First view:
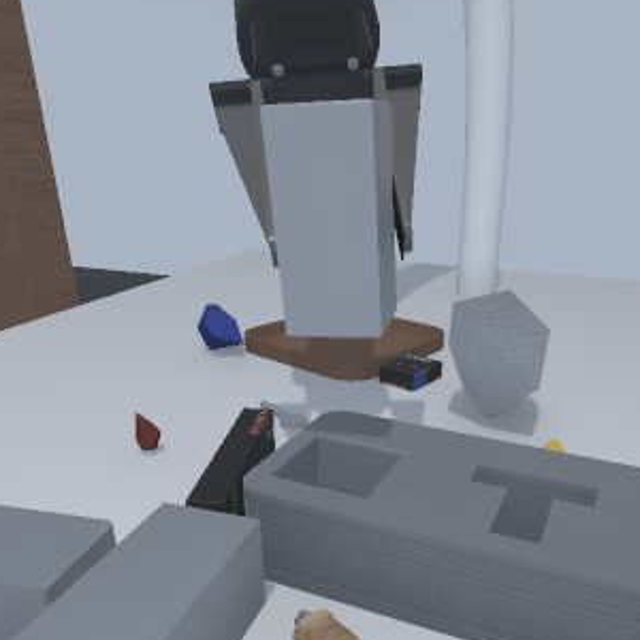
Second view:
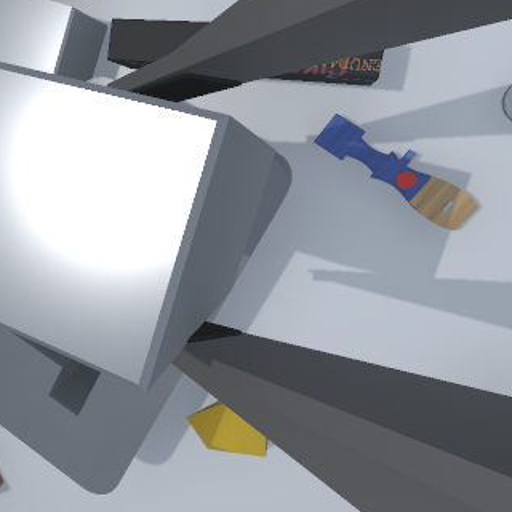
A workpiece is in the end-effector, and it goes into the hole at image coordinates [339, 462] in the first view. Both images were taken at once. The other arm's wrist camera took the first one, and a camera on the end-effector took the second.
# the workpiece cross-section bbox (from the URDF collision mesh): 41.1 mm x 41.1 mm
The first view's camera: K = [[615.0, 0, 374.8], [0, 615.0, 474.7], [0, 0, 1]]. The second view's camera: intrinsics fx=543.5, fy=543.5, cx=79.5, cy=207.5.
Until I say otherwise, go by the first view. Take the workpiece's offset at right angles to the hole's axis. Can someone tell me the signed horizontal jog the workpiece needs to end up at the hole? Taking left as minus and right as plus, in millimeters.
-2 mm
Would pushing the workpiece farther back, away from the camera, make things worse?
Yes
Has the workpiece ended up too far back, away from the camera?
Yes
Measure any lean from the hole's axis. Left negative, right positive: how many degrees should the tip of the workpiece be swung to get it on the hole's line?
-4.4°
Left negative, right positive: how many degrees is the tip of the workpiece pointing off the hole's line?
4.4°
